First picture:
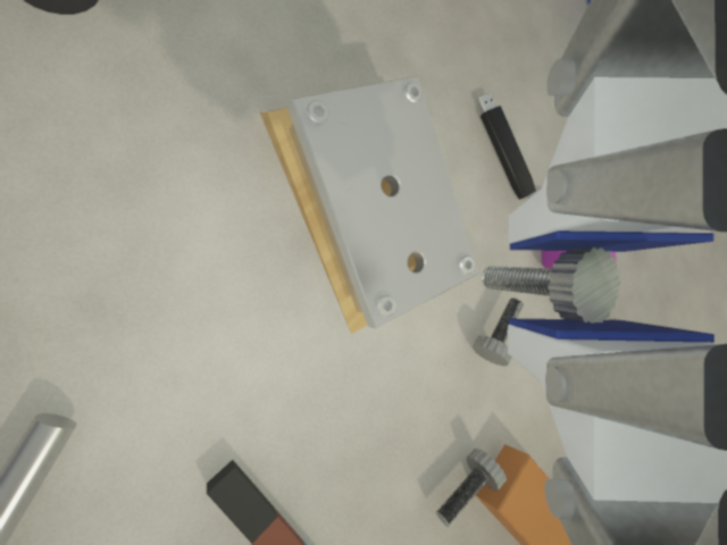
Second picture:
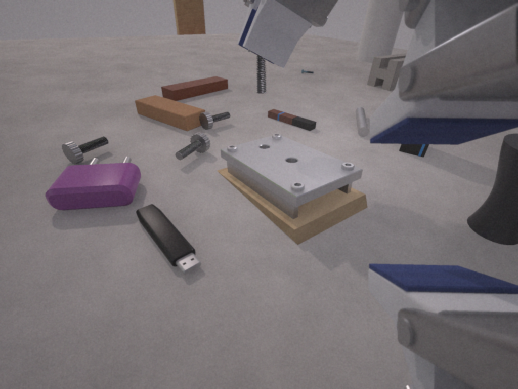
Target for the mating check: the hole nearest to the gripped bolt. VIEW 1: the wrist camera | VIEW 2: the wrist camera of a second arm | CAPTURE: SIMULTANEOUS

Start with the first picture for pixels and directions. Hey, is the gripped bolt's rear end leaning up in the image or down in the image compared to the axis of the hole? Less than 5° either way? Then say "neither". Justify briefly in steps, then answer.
Tip at [490, 277]
20 mm back along its center line: [564, 283]
If it were straight, that would be at [566, 277]
The difference has a component of 6.2 px down in the image
At about 4.98 px/mm, that's 6.2 / 4.98 = 1.2 mm
Its rear end leans asin(1.2 / 20) = 3° that way, so its tip points up in the image
So: neither
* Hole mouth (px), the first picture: [416, 262]
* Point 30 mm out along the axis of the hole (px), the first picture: [485, 257]
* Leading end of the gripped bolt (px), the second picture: [261, 93]
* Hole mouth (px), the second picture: [264, 146]
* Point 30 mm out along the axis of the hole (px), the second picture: [263, 97]
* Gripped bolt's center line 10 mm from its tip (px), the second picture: [261, 74]
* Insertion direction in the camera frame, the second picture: [0.02, 0.85, 0.52]
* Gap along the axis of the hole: 31.5 mm
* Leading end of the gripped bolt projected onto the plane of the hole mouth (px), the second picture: [262, 143]
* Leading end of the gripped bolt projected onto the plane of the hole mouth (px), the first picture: [417, 277]
